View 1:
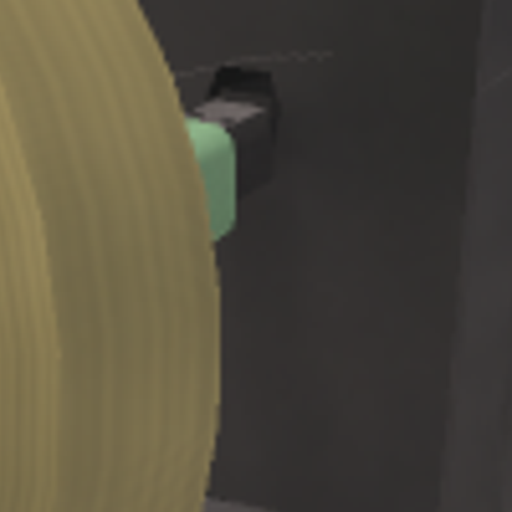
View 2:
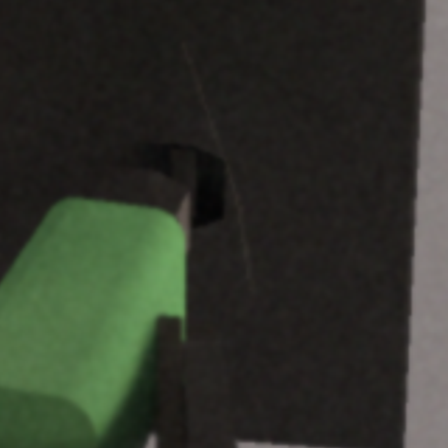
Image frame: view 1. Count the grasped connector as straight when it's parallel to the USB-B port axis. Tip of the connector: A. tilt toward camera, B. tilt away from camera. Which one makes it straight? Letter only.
B

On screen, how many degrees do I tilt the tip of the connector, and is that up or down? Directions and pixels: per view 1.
6°, down

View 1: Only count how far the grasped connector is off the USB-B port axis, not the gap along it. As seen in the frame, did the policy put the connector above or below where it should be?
Below

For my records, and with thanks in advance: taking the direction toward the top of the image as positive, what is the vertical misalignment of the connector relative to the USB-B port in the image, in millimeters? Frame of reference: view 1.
-3.1 mm

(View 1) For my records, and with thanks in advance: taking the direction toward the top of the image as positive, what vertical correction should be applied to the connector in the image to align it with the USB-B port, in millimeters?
+3.1 mm
